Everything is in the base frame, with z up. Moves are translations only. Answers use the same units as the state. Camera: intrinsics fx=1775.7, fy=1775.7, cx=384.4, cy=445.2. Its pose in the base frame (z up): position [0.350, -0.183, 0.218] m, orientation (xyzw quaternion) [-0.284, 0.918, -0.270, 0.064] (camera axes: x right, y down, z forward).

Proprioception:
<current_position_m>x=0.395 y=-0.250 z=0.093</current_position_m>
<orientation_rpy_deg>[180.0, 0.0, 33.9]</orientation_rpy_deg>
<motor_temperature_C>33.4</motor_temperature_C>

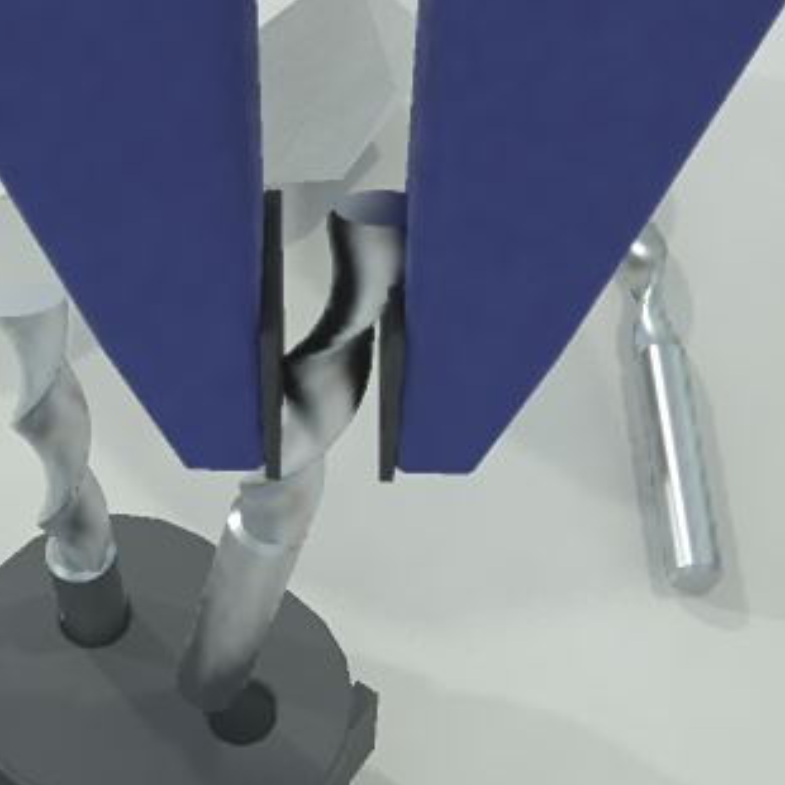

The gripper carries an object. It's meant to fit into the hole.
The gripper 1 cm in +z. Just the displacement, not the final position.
x=0.000 y=0.000 z=0.010
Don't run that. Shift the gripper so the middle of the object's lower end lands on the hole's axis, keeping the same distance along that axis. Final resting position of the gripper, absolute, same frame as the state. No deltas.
x=0.392 y=-0.252 z=0.093
